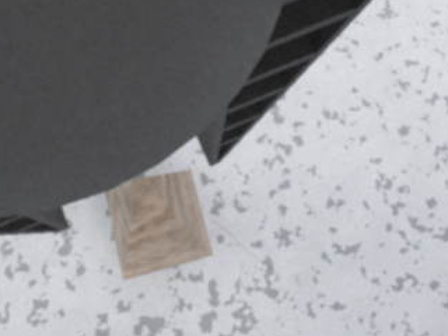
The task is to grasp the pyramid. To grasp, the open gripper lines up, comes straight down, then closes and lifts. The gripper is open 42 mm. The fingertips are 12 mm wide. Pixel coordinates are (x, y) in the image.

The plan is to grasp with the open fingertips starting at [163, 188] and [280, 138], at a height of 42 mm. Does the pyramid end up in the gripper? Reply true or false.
false
